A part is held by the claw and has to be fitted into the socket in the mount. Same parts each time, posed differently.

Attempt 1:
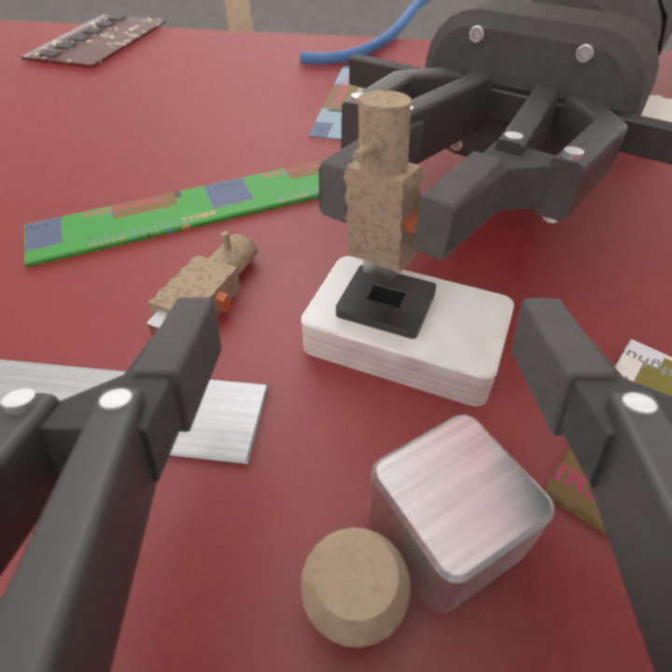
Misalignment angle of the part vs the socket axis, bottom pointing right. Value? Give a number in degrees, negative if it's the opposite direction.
3
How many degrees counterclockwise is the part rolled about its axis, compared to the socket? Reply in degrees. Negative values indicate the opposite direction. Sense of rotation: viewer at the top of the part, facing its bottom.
-12
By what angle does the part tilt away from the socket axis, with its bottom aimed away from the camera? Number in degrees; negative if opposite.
-2
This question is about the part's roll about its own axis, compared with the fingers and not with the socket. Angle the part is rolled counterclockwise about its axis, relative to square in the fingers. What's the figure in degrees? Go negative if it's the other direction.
0

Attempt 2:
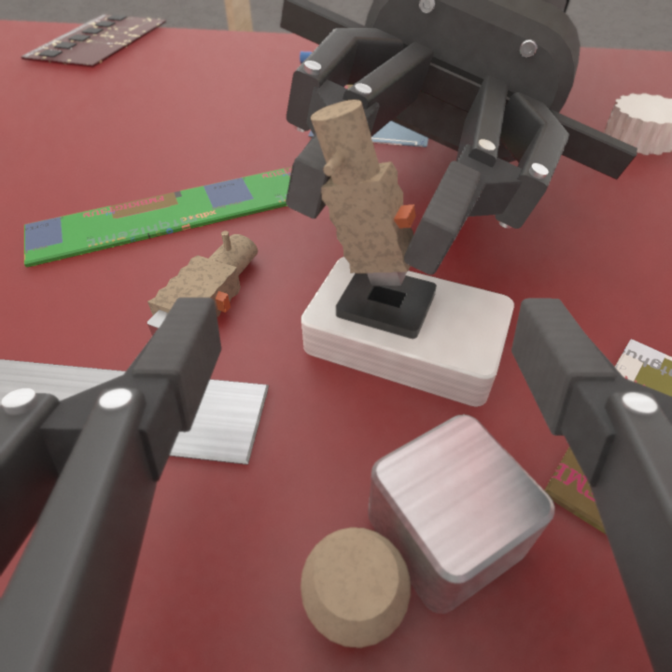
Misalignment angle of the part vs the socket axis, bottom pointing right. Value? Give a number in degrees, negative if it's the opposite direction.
19
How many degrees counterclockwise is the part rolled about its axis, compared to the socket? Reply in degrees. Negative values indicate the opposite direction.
0
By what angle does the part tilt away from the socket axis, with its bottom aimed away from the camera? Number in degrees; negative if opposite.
-4
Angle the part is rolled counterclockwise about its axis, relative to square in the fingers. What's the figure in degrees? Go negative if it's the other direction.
0

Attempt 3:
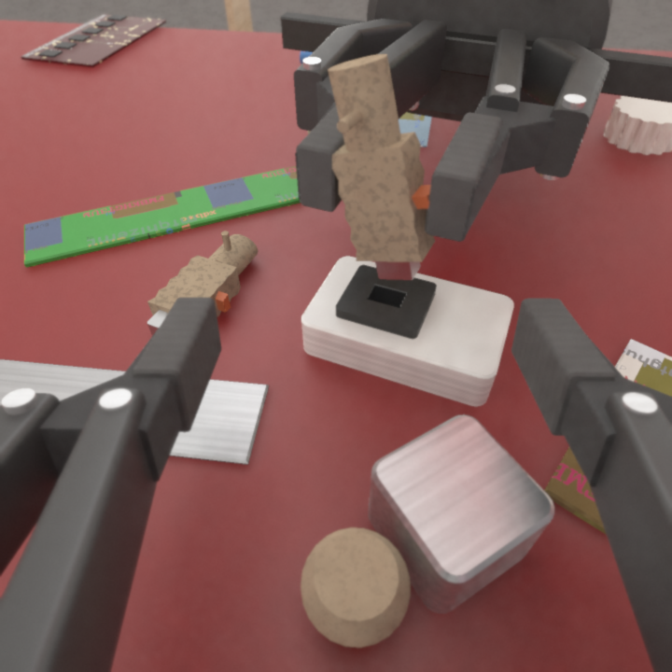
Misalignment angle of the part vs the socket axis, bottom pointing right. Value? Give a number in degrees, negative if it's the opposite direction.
15
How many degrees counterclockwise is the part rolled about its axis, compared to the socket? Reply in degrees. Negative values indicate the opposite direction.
-3
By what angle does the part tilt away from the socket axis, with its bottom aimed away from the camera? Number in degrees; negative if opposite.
-10
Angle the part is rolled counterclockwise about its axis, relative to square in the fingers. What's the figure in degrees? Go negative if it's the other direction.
-3

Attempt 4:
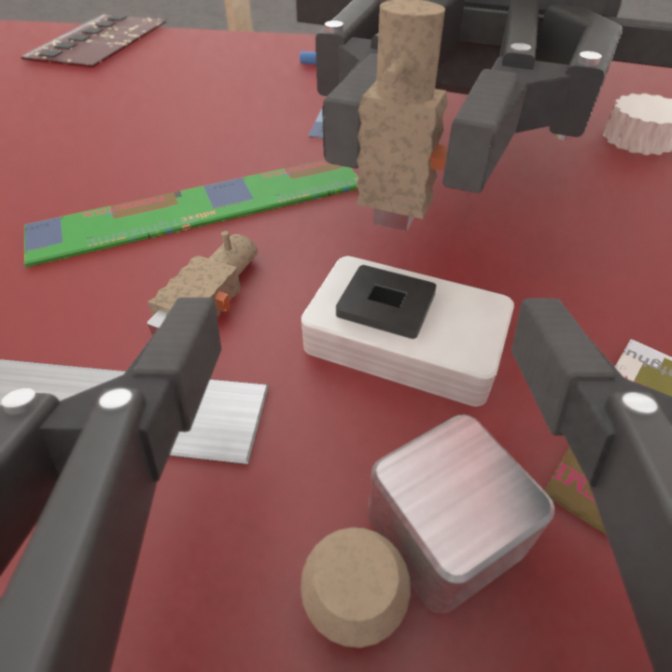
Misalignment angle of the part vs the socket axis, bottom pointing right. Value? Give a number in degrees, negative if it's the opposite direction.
0
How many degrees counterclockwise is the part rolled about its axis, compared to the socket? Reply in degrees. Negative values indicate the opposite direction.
0
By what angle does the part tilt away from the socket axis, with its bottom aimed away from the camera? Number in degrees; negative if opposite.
0
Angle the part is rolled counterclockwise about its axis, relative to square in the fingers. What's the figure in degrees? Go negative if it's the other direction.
0

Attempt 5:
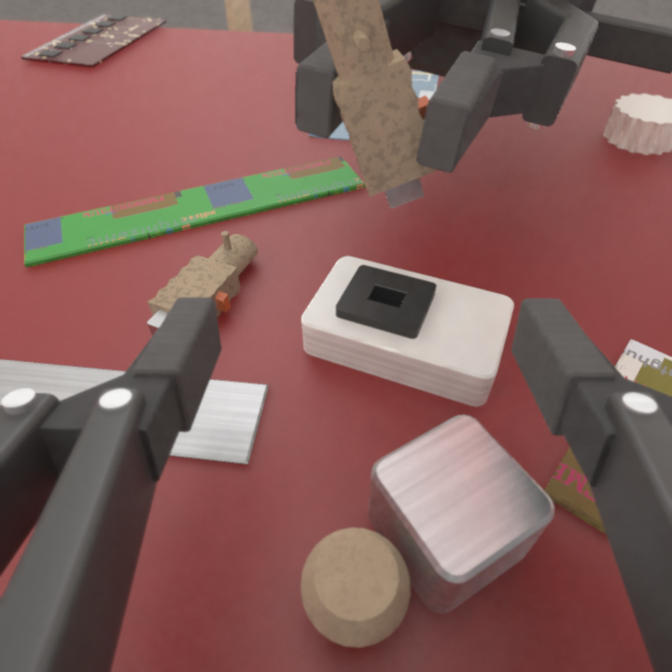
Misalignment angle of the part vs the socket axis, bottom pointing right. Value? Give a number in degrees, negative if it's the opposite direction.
20
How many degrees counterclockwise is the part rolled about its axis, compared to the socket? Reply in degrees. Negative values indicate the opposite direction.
30
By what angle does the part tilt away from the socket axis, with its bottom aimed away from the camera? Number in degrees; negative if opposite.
-2
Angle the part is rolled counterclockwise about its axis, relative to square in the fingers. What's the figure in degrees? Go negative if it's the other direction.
30
